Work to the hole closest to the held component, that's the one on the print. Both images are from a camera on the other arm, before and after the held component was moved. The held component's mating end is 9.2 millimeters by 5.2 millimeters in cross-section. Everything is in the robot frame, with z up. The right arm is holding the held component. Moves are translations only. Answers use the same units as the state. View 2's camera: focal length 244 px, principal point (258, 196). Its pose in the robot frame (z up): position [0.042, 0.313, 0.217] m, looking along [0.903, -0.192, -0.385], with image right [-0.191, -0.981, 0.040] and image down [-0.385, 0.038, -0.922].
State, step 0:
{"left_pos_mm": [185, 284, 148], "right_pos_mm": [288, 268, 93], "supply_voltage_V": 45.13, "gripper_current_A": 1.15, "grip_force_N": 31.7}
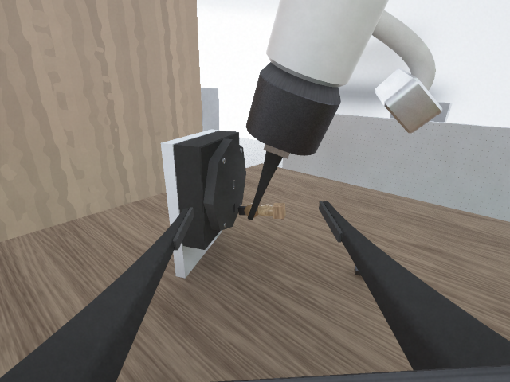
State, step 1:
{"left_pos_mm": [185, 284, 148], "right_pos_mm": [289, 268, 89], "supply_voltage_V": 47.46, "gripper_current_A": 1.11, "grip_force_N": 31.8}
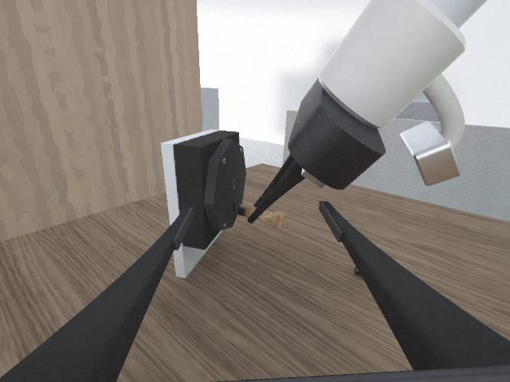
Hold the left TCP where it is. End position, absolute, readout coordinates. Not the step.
[185, 284, 148]
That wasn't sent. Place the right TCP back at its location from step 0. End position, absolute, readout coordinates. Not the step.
[288, 268, 93]
